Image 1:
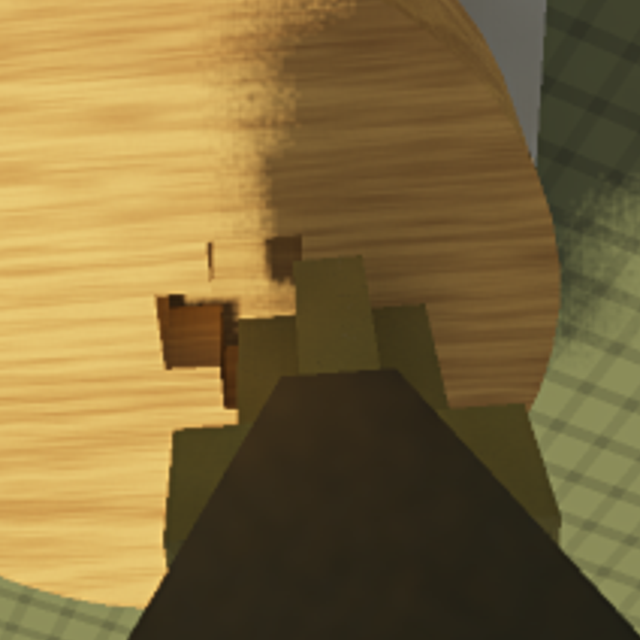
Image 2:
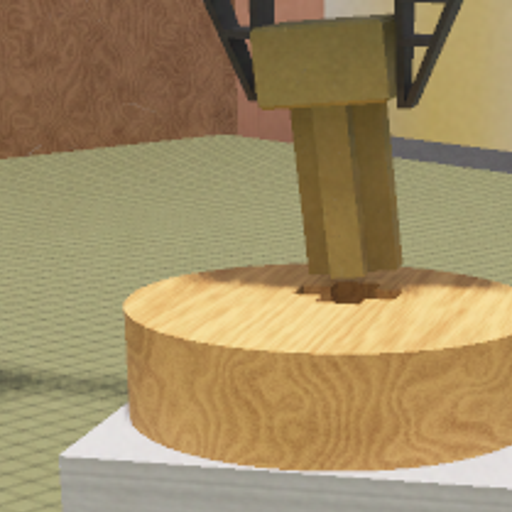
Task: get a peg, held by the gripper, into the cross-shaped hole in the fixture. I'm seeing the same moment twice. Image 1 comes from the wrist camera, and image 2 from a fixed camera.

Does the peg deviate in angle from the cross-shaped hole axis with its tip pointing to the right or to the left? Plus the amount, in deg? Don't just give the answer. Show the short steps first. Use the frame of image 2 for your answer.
Tip at (356, 269)
50 mm back along its center line: (336, 85)
If it were straight, that would be at (355, 85)
The difference has a component of 19.4 px to the left
At about 3.71 px/mm, that's 19.4 / 3.71 = 5.2 mm
Its rear end leans asin(5.2 / 50) = 6° that way, so its tip points to the right
Final answer: 6° right
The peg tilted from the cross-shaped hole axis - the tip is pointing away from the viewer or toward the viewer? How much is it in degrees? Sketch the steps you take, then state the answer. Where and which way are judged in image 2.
If it were straight, the peg would be seen about 79° from end-on
It's seen about 80° from end-on
Its rear end leans 80 - 79 = 1° away from the viewer, so its tip points toward the viewer
Final answer: 1° toward
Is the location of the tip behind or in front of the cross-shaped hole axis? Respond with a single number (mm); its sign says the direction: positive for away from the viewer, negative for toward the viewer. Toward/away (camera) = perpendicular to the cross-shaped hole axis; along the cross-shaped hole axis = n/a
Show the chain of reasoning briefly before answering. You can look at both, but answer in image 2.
Image 2: tip at (356, 269), cross-shaped hole at (348, 292)
Image 1: tip at (333, 341), cross-shaped hole at (260, 326)
Let g be the gap along the axis, d the offset away from image 2's camera, and s the offset to the right in image 2
s ≈ 2.2 mm
In image 2 it looks 6.4 mm out along the axis: 0.98 g + 0.21 d = 6.4
In image 1 it looks 9.9 mm across the axis (right is positive): 0.96 d + 0.28 s = 9.9
Solving: g = 4.5 mm, d = 9.7 mm
Final answer: 9.7
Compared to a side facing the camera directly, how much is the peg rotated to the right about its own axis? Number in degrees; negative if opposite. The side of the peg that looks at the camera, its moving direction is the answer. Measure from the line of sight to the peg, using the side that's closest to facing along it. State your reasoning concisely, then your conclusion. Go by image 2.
Across its tip, its midline runs from (312, 271) to (400, 267)
Square to the camera, that would run from (311, 273) to (400, 265)
So it's rolled about 13° to the left
Final answer: -13
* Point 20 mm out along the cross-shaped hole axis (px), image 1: (261, 415)
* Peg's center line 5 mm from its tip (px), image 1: (334, 359)
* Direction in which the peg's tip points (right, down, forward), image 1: [0.06, -0.53, 0.85]
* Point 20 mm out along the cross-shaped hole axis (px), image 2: (348, 219)
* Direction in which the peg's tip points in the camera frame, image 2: [0.07, 0.94, 0.35]
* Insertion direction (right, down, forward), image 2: [-0.03, 0.93, 0.36]
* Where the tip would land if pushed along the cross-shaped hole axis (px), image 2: (356, 285)
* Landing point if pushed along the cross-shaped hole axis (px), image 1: (331, 322)
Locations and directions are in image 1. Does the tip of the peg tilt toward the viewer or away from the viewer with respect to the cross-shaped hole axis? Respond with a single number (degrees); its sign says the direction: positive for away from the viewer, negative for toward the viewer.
6
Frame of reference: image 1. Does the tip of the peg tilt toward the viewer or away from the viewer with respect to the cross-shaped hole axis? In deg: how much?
6° away
